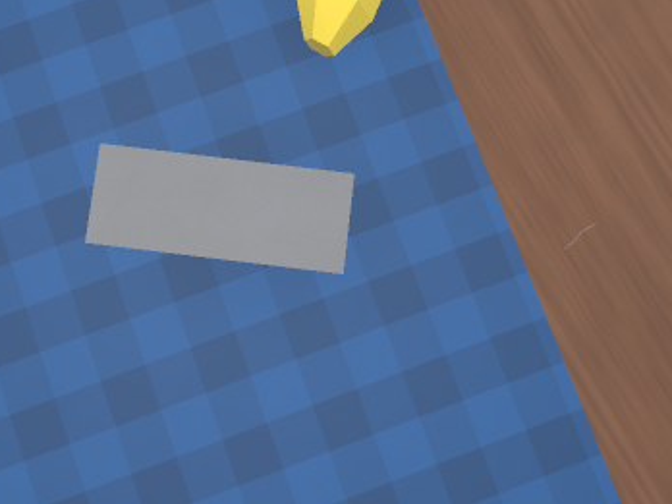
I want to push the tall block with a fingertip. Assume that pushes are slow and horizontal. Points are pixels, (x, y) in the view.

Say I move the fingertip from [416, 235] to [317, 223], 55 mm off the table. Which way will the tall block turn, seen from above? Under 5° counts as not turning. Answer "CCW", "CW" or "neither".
neither
